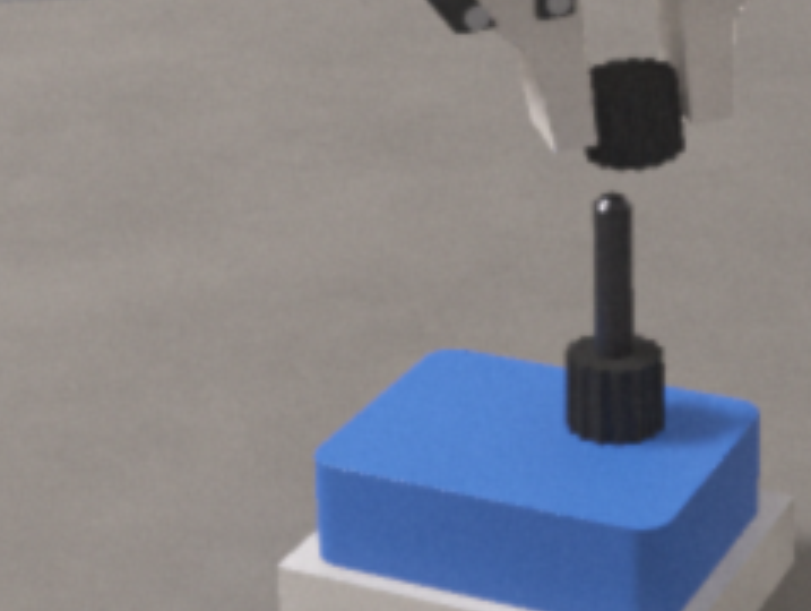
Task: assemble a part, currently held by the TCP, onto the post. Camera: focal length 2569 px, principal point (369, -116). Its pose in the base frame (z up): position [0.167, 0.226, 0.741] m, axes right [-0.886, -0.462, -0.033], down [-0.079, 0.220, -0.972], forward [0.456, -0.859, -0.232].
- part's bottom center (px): (635, 150)
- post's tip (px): (612, 196)
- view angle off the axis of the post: 70°
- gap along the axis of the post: 7.1 mm
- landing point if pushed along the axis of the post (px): (635, 186)

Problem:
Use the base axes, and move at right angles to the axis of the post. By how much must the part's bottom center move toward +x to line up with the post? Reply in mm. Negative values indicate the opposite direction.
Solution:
1.9

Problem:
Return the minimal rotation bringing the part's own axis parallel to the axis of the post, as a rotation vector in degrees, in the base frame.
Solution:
[6, -3, 0]

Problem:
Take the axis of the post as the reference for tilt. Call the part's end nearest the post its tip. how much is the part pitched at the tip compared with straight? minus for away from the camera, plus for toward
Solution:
-4°

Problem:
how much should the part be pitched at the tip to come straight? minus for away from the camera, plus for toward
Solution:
+4°

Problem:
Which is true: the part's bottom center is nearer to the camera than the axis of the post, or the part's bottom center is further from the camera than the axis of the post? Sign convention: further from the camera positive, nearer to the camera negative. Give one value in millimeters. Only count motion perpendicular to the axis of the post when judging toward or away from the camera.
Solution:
5.4

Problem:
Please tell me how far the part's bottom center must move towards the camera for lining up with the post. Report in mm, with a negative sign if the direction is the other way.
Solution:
5.4

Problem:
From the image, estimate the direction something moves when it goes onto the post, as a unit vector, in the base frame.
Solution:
[0.00, 0.00, -1.00]

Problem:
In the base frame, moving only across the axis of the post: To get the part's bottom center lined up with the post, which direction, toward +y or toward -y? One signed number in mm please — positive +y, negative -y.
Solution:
6.7

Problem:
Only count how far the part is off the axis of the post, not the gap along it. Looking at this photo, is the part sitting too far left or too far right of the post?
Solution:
It's sitting too far right.

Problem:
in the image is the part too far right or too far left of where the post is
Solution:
too far right
